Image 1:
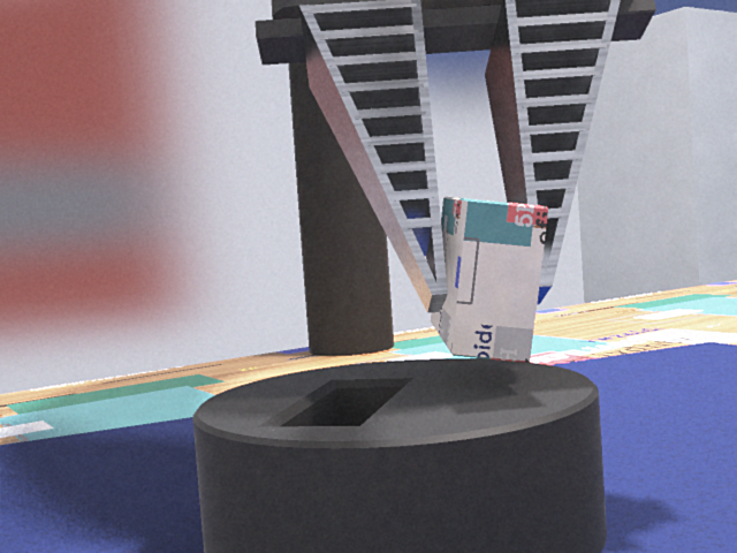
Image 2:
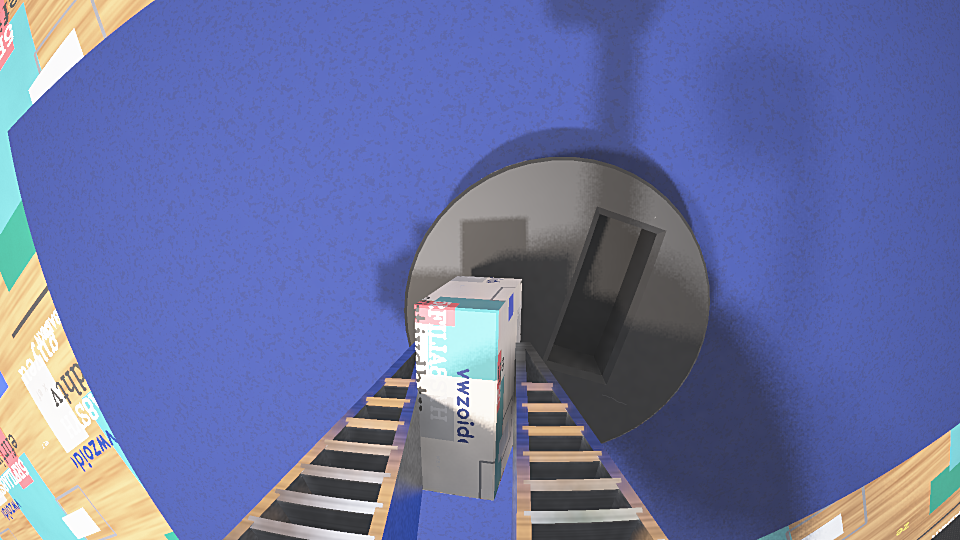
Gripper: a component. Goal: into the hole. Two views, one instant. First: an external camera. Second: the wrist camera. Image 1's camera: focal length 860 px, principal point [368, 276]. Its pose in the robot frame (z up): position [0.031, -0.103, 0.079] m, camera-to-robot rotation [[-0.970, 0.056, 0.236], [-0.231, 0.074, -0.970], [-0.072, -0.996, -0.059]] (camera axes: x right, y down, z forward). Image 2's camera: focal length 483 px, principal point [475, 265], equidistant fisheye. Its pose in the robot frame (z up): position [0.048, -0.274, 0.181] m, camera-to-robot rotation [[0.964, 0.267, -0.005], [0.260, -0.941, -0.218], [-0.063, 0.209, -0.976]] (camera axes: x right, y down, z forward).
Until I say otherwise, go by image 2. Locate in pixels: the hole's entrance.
[603, 300]
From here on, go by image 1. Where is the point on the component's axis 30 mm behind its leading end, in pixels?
[487, 228]
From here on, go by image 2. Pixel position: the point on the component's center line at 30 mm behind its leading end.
[463, 398]
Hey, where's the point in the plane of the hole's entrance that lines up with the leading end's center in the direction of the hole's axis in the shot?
[489, 345]
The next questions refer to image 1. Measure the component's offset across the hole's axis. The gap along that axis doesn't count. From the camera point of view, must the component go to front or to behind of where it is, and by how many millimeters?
To front, 17.9 mm
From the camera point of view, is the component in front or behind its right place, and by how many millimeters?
Behind, 17.9 mm
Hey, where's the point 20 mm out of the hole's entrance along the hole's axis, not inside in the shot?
[337, 319]
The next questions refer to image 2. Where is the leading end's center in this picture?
[488, 357]
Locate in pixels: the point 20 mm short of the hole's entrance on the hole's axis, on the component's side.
[616, 320]
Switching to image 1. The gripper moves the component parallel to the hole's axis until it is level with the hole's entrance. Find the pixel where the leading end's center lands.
[477, 377]
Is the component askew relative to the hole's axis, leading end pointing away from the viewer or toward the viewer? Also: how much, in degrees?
away, 2 deg
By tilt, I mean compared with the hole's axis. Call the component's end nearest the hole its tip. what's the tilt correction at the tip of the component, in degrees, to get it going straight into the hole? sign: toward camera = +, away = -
+2°
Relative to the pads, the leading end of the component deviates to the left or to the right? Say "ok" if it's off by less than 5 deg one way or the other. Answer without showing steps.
left
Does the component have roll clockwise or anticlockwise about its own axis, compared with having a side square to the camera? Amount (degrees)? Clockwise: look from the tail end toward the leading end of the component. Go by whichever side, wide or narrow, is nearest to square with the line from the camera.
anticlockwise, 10 deg
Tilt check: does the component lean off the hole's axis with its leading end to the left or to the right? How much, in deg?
left, 10 deg
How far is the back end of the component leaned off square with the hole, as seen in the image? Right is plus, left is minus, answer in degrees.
10°
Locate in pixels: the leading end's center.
[474, 340]
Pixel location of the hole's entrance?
[343, 399]
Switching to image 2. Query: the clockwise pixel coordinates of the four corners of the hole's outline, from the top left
[600, 214], [658, 234], [603, 378], [547, 362]
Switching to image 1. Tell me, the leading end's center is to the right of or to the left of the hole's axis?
right
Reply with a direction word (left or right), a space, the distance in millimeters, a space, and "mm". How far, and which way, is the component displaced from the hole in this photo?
right 34.5 mm
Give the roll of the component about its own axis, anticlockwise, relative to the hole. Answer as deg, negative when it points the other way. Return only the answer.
17
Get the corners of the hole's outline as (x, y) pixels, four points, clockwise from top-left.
[268, 424], [335, 381], [405, 379], [354, 423]
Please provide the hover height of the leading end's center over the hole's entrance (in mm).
9.9 mm
